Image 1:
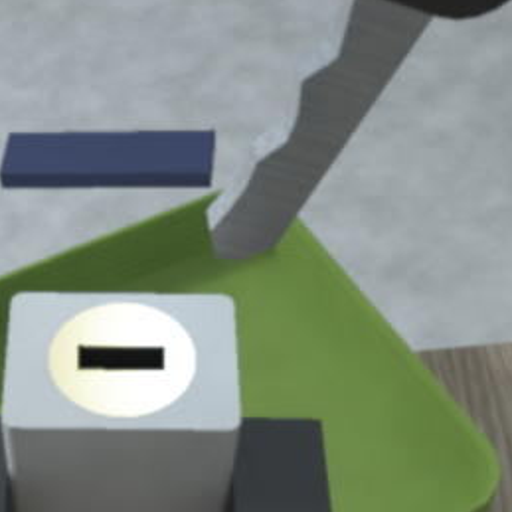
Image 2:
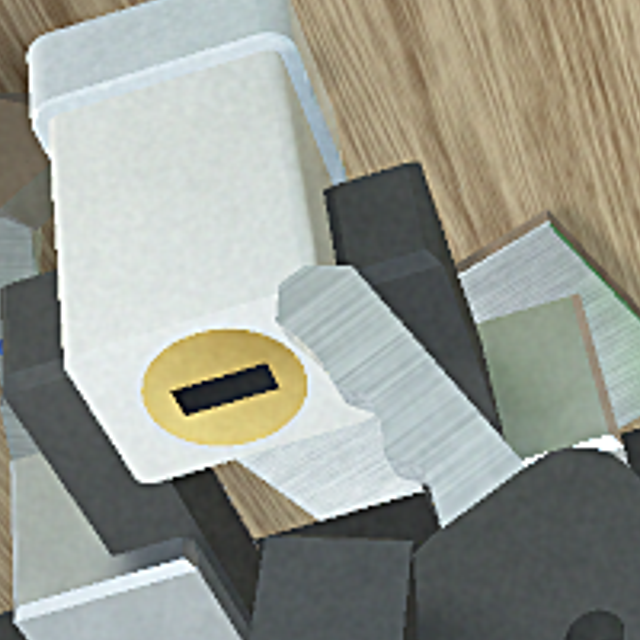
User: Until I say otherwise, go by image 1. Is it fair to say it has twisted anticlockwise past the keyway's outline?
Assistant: Yes
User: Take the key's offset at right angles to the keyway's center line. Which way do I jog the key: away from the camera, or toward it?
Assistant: toward
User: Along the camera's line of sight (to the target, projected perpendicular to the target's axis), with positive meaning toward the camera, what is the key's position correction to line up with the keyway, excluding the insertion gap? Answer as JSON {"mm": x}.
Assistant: {"mm": 12.2}
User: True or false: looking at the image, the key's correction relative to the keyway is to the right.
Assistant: False
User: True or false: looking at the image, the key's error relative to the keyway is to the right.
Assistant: True
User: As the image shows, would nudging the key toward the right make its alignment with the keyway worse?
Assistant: Yes
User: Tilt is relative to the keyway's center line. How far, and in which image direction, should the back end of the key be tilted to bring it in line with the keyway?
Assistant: 21° to the left
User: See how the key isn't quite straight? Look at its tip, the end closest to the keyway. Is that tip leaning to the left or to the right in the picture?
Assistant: Left
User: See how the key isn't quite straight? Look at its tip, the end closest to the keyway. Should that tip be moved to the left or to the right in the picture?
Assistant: Right
